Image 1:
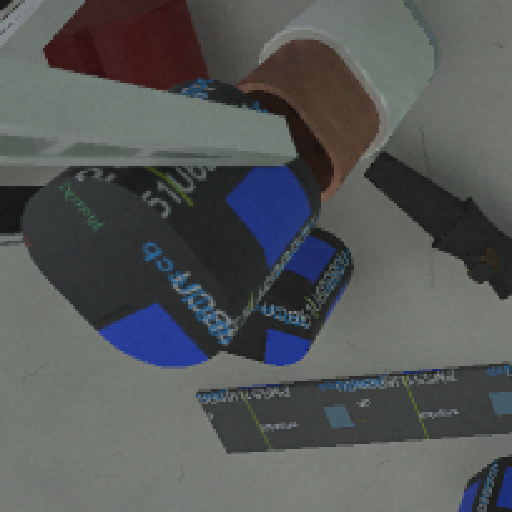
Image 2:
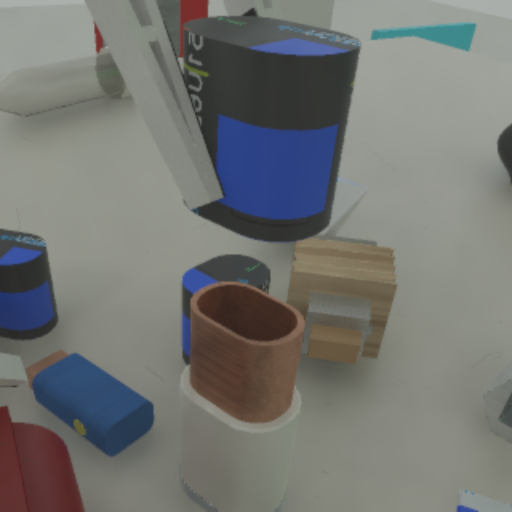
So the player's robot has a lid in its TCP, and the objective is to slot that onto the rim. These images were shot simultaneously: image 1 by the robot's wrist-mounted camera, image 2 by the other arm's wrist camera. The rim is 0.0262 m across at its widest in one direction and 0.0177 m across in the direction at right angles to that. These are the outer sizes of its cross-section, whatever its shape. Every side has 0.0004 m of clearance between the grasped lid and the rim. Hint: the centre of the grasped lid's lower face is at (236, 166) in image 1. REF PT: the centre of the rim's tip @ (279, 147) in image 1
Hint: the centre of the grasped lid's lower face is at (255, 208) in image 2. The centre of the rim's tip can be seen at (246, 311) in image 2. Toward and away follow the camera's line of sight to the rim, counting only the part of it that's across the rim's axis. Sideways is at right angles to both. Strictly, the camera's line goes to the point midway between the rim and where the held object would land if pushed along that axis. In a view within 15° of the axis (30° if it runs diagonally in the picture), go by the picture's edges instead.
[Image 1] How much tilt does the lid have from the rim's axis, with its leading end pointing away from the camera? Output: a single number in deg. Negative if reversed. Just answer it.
-0.2
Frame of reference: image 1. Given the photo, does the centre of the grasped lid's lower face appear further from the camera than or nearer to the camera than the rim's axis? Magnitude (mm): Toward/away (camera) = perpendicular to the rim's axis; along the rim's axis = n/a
nearer, 7 mm
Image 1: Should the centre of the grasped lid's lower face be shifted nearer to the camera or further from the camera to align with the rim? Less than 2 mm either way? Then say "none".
further
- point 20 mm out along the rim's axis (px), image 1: (228, 202)
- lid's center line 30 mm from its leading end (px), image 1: (133, 273)
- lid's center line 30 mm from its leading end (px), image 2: (269, 40)
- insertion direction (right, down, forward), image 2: [-0.05, 0.75, 0.66]
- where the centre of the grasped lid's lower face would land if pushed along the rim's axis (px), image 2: (248, 292)
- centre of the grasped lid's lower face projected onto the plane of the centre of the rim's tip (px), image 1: (287, 113)
